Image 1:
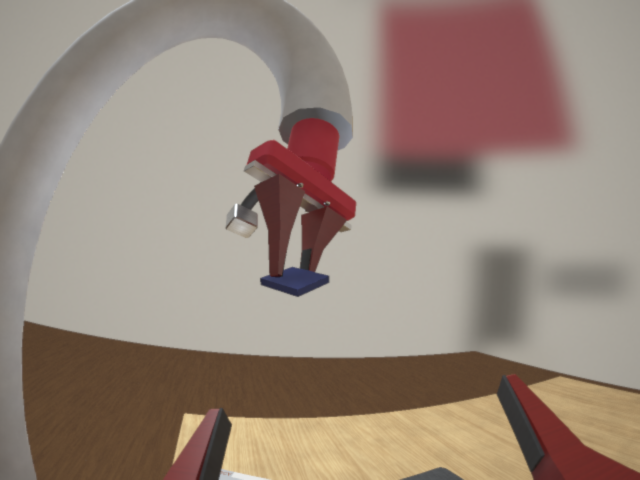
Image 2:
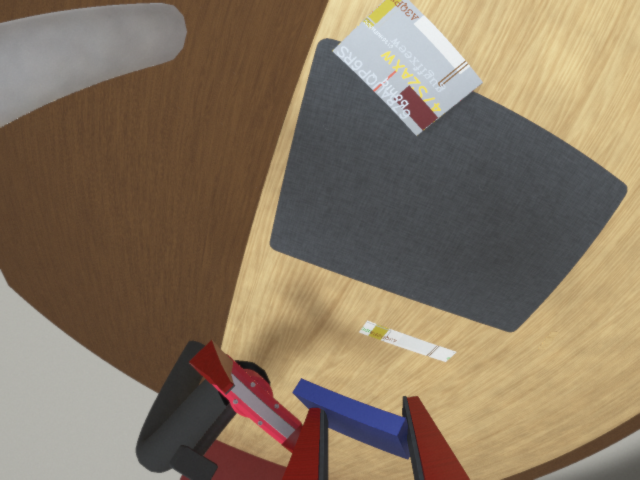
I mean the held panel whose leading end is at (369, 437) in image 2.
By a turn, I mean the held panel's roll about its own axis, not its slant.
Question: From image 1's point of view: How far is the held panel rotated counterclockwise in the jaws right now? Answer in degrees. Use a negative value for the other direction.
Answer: 32
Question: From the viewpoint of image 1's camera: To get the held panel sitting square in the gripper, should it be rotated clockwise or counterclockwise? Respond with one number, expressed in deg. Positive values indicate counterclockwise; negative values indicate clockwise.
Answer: -32
